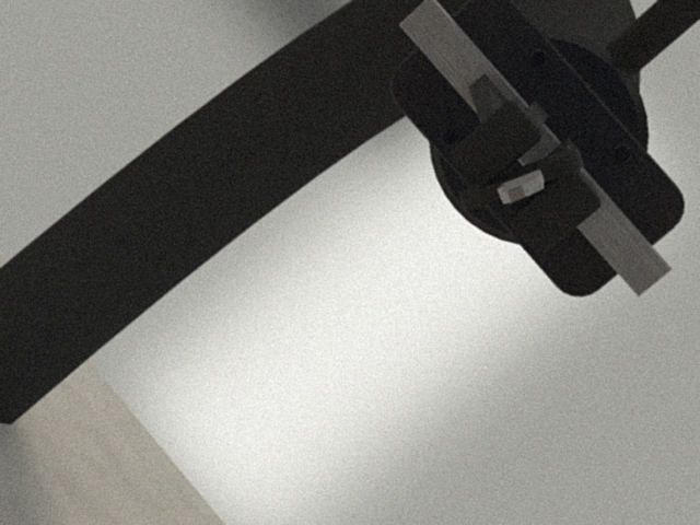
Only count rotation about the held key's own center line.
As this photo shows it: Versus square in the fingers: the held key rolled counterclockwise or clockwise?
clockwise

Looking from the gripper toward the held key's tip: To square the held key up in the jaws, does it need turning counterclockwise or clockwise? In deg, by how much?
clockwise, 20°

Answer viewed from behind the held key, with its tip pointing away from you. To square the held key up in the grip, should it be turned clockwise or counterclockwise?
clockwise

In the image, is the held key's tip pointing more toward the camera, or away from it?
toward

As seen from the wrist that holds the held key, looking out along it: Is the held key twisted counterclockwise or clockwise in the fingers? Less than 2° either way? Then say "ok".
counterclockwise
